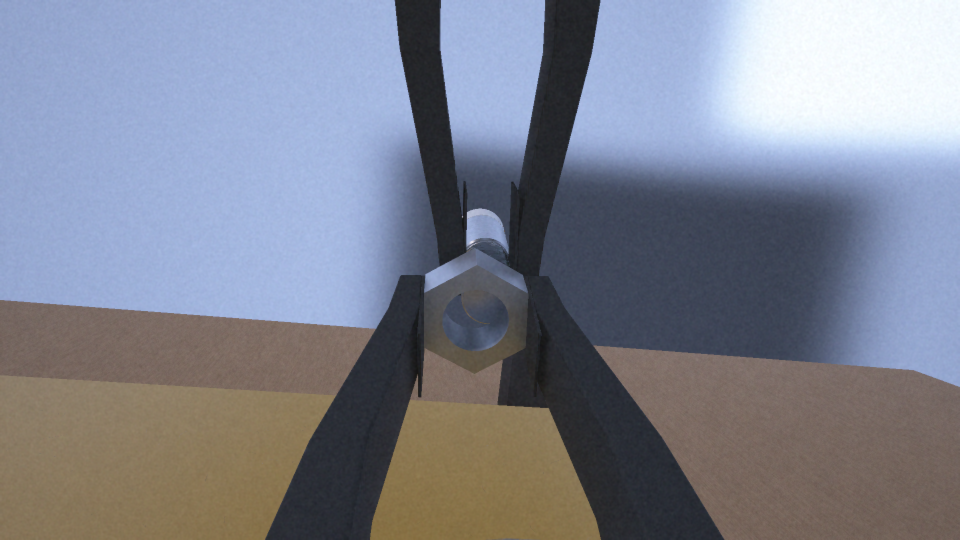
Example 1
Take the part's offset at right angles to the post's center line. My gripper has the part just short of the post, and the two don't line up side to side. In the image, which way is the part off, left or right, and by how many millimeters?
Left, 5 mm
